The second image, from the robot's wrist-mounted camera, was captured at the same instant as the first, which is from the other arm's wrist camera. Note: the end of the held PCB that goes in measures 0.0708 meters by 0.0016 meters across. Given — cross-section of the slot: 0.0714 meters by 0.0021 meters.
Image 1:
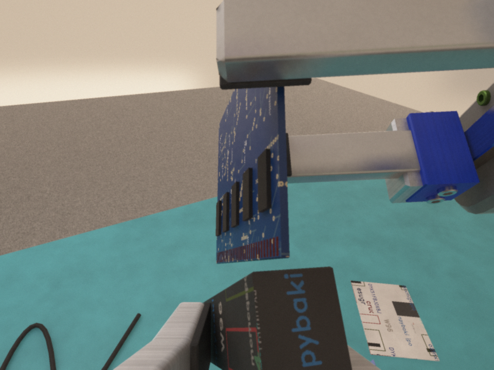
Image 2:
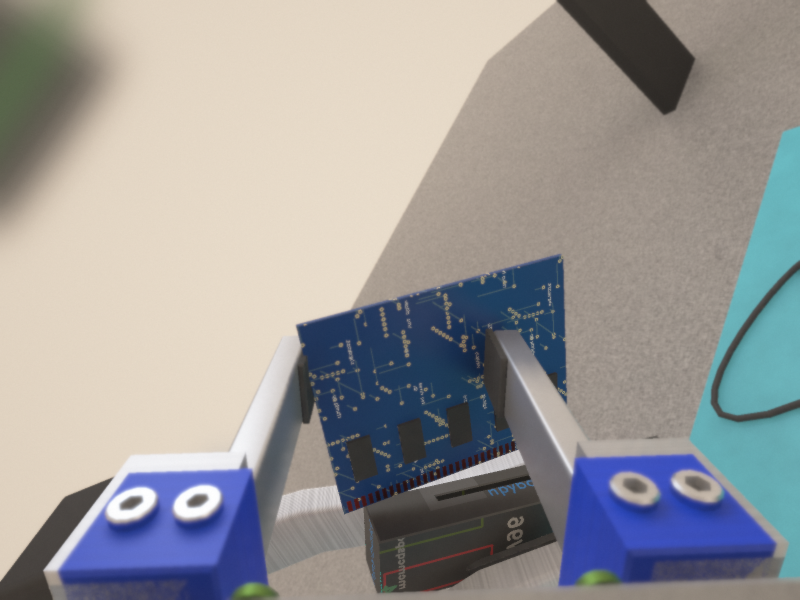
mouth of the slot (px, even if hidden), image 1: (228, 295)
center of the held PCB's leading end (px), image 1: (239, 261)
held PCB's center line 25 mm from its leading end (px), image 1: (240, 175)
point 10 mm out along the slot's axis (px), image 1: (226, 266)
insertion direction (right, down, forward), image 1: [0.10, 0.92, -0.37]
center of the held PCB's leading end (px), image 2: (461, 469)
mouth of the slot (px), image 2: (545, 472)
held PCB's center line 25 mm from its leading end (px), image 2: (452, 396)
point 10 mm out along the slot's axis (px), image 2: (547, 444)
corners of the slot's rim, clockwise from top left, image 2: (438, 494), (635, 449), (640, 453), (441, 499)
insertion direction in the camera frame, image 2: [0.02, 0.96, 0.28]
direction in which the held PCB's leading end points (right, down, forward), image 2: [0.15, 0.91, 0.38]
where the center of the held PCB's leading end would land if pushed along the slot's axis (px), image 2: (461, 488)
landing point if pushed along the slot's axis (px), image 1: (242, 286)
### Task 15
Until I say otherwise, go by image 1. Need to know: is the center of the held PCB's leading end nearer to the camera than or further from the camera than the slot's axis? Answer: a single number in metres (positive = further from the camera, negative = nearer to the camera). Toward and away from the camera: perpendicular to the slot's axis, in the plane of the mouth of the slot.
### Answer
-0.0272
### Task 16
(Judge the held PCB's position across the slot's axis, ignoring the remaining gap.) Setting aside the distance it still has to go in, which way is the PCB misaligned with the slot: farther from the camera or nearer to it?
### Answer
Nearer
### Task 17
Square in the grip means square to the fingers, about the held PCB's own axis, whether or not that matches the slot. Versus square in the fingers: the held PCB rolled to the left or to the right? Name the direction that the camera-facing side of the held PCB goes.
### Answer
right
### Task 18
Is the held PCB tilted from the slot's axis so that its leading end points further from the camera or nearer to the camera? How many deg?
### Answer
8° further
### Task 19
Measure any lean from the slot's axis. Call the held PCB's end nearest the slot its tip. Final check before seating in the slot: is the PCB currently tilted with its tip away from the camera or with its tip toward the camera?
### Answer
It is tilted with its tip 8° away from the camera.
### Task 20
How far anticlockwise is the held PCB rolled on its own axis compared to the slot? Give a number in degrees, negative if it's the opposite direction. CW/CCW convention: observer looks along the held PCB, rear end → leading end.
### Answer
1
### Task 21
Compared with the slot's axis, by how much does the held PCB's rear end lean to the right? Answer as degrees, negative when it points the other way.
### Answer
5
